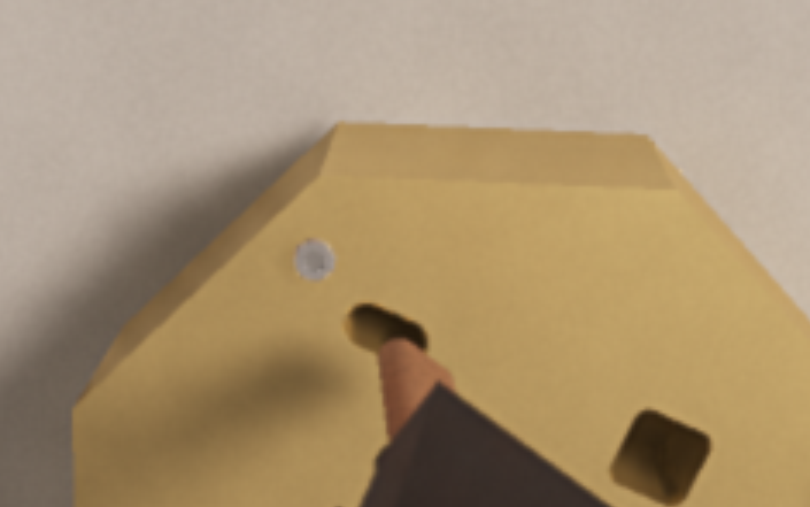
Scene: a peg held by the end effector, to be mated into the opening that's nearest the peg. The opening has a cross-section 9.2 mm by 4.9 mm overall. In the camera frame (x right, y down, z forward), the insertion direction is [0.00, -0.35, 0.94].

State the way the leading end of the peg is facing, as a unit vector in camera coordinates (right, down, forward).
[-0.06, -0.35, 0.93]

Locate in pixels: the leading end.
(415, 371)

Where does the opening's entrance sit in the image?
(385, 334)

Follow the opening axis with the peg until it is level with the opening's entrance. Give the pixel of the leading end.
(418, 329)

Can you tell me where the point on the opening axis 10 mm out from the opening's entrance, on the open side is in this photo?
(382, 358)

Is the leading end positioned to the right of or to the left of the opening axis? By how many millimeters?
Right, 4 mm

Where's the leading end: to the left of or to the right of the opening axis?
Right

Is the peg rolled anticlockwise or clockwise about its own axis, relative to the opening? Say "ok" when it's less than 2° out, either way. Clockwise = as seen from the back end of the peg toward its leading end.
Clockwise

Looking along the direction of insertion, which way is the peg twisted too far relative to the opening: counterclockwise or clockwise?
clockwise

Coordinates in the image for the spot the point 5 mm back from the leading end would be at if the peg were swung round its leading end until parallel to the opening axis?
(414, 384)

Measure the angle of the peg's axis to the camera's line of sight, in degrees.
15°

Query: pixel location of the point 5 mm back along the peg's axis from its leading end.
(418, 384)

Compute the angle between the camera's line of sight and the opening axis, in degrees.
14°
